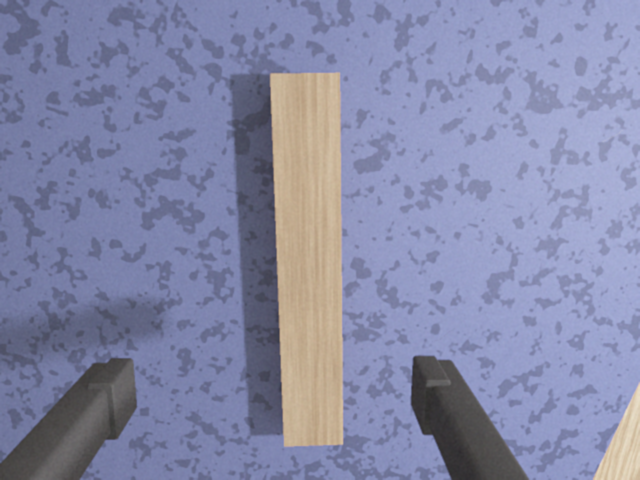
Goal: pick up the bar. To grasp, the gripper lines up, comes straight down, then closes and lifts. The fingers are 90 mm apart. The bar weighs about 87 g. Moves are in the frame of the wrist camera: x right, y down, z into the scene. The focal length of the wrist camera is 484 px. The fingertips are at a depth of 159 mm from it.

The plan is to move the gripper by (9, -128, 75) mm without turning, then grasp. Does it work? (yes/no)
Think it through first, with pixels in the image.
Open fingertips: (214, 69) and (401, 71)
Their height above the table: 17 mm
Way in: clear.
The fingers overlap it by 5 mm from their tips.
Width at the pads: 32 mm
Once gripped, the pads press on it head-on.
Weight: about 87 g
Center of mass: (309, 269), 97 mm horizontally from the middle of where it's gripped
The pads can hold that.
Answer: yes
